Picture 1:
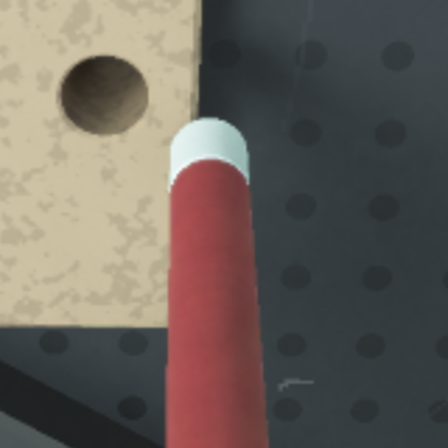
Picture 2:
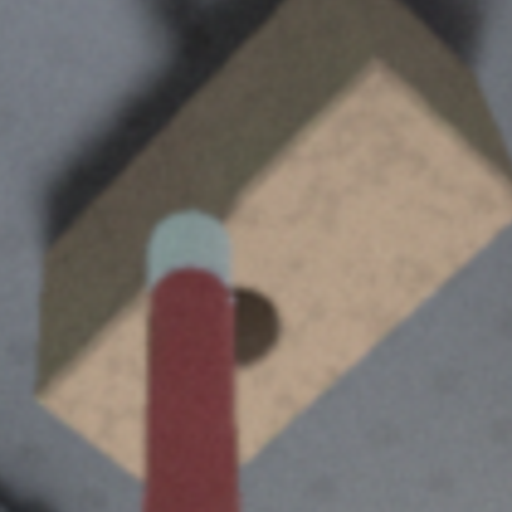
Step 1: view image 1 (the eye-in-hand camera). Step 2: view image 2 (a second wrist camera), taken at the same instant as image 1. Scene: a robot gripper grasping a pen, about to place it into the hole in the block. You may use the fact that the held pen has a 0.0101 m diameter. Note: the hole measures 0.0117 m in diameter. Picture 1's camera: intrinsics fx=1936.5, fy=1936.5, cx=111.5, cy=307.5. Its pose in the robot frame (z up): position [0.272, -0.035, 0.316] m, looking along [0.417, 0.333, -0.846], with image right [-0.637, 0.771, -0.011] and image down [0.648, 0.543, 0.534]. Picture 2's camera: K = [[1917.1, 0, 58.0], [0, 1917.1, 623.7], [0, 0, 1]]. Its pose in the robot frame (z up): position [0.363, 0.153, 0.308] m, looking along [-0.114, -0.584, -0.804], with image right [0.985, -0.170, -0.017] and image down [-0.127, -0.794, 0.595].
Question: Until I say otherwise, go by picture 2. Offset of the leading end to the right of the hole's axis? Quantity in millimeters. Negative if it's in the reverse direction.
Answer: -4.6
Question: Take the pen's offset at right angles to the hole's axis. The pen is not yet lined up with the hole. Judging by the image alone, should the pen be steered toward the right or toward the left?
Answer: Toward the right
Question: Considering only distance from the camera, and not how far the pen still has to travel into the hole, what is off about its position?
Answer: It is too close to the camera
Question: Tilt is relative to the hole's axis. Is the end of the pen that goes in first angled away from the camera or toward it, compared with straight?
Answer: toward
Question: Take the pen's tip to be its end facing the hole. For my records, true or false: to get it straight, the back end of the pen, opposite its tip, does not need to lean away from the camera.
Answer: True
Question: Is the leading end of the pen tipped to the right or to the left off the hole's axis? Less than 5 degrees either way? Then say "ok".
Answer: ok
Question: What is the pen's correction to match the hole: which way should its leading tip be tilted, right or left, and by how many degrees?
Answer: Left, 2 degrees
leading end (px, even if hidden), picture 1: [208, 151]
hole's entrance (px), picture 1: [104, 98]
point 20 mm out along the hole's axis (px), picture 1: [102, 169]
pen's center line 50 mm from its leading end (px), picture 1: [213, 332]
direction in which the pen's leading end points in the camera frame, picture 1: [0.03, -0.47, 0.88]
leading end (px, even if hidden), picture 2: [190, 245]
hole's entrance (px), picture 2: [235, 328]
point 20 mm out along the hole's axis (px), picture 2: [245, 406]
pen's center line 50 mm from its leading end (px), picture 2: [191, 485]
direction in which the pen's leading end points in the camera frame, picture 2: [0.05, -0.65, 0.76]
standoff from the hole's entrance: 3.6 mm
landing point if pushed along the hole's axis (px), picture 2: [189, 232]
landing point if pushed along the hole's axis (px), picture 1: [207, 138]
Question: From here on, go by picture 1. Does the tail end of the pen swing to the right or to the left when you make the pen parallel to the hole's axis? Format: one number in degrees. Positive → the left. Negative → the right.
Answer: -1
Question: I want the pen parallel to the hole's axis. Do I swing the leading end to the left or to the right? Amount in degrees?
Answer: left, 1 degree
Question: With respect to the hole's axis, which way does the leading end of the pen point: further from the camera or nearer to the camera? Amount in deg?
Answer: further, 4 degrees
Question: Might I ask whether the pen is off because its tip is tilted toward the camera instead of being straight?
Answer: No
